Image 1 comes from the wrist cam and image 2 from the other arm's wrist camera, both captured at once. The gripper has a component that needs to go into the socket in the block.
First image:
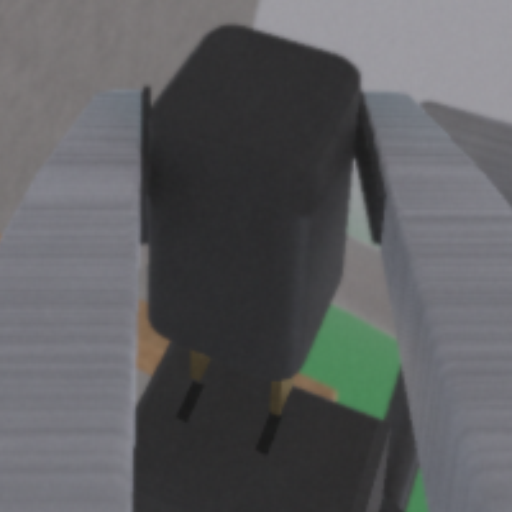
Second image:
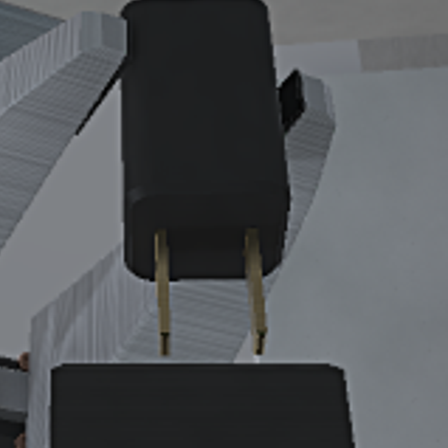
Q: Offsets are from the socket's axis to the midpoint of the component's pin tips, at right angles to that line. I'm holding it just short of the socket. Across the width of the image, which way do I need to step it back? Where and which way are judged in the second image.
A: To the right.
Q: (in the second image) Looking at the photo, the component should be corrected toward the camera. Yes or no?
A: No
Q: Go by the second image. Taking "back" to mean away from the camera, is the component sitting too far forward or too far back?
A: too far forward
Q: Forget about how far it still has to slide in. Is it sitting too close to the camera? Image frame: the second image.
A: Yes
